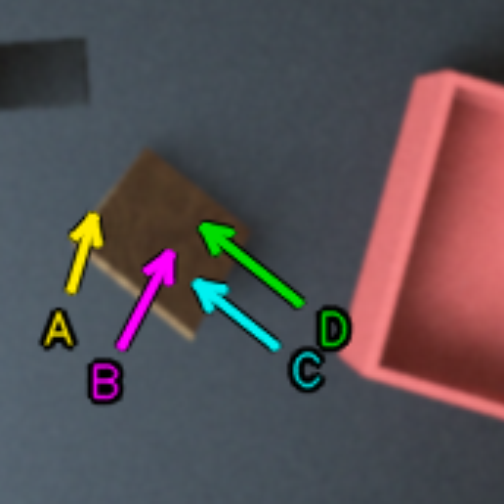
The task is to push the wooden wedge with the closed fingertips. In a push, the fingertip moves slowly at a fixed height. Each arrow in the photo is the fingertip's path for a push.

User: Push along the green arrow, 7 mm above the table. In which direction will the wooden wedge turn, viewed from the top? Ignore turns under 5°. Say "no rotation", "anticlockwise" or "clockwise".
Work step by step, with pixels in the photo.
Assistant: The push goes from [299, 302] to [204, 227].
In the photo, it goes mostly left.
The center of mass is at [154, 249].
The push's line passes above the center of mass.
Pushing left, above the center of mass, turns it counterclockwise.
Answer: anticlockwise
